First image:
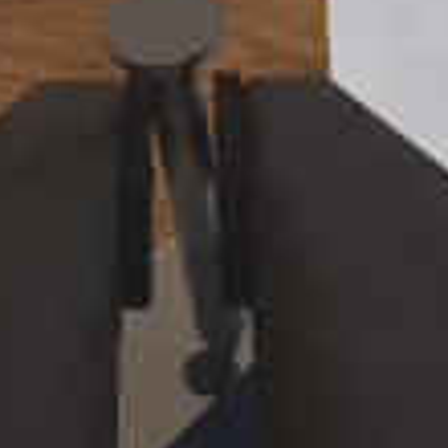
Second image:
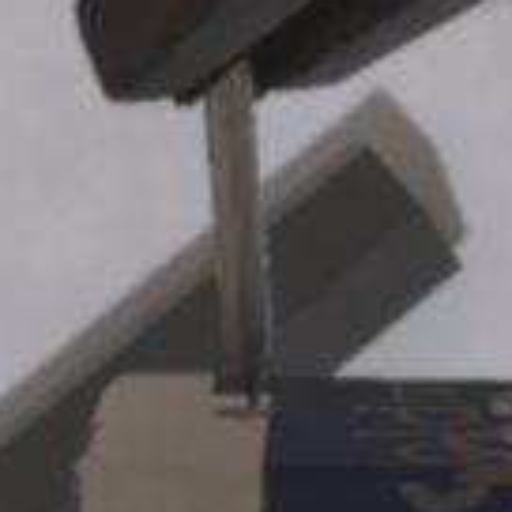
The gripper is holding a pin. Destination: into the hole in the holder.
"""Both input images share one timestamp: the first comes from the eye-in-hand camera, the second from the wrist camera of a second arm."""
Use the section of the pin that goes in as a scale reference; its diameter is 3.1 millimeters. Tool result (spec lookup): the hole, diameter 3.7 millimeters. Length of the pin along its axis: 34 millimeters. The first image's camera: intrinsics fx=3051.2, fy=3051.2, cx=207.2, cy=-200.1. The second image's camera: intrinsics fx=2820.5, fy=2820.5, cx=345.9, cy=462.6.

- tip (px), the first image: (228, 366)
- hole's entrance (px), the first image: (210, 372)
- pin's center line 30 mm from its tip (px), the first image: (169, 63)
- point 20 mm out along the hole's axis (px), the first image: (209, 177)
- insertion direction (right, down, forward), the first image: [0.00, 0.71, 0.71]
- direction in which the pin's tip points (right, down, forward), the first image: [0.12, 0.70, 0.70]
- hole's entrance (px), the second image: (242, 412)
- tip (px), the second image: (253, 406)
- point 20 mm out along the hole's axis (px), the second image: (245, 83)
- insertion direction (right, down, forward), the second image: [-0.02, 0.97, 0.23]
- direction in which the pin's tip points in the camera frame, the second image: [0.07, 0.95, 0.30]
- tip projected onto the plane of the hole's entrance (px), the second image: (253, 409)
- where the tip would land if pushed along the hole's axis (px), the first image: (228, 368)

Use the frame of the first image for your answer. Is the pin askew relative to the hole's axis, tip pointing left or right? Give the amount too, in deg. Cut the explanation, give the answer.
right, 7 deg

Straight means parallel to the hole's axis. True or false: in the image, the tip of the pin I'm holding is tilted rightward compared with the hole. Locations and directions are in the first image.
True

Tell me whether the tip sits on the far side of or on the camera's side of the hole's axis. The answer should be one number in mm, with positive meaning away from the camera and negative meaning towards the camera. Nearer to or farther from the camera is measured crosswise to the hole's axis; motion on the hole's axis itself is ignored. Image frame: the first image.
0.4

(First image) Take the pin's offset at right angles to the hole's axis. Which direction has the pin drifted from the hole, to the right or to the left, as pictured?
It has drifted to the right.

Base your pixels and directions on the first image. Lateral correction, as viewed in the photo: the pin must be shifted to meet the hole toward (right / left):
Left

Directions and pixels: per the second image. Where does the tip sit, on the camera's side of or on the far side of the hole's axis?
far side

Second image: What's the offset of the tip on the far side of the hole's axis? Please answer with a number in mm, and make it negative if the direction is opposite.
1.0
